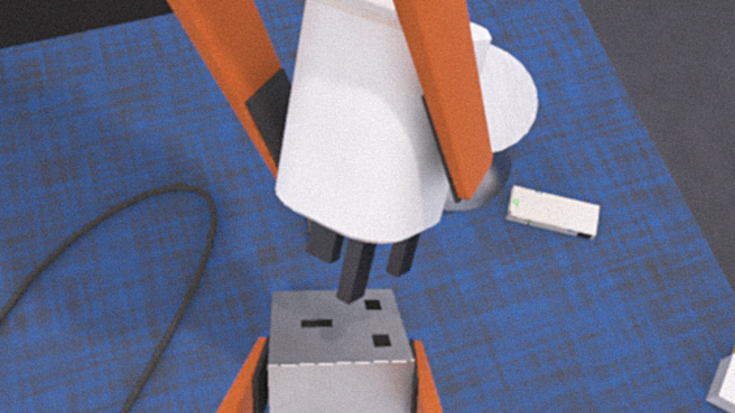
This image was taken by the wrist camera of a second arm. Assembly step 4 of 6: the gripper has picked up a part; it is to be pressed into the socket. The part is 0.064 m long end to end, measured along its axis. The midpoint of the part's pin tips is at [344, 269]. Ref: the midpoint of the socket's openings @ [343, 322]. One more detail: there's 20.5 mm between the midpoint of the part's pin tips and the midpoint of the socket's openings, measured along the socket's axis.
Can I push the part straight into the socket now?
Not yet. Tilt the part's back end 11° left and 5° farther from the camera, pivoting on its tip. Twist it 40° counterclockwise, as seen from its back end. Move the part 9.6 mm farther from the camera. Then push it straight in.
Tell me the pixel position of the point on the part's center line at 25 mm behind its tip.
[365, 179]
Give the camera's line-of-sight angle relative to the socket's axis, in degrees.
63
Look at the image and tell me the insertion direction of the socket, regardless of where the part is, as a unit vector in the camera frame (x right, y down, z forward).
[-0.04, 0.92, 0.39]
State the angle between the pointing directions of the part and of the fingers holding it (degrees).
34
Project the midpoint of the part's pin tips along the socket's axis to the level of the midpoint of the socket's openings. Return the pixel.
[344, 339]
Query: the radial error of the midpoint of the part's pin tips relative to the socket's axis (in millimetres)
9.6
